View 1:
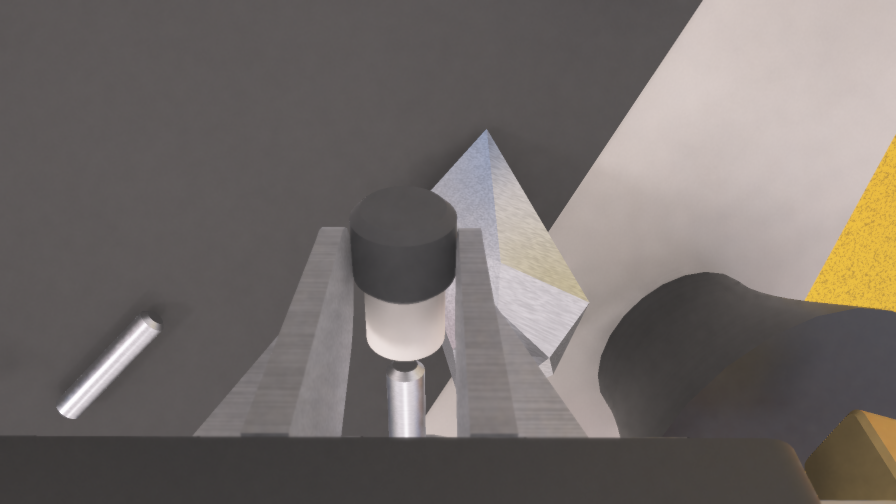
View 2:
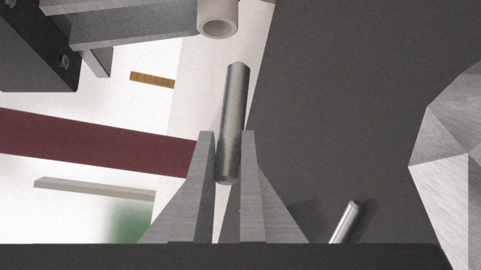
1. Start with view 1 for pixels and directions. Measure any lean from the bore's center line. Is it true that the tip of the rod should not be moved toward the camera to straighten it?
No

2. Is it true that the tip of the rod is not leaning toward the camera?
Yes

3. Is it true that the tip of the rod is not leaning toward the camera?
Yes

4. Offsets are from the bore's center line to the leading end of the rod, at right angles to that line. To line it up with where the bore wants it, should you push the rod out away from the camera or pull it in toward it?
Pull in
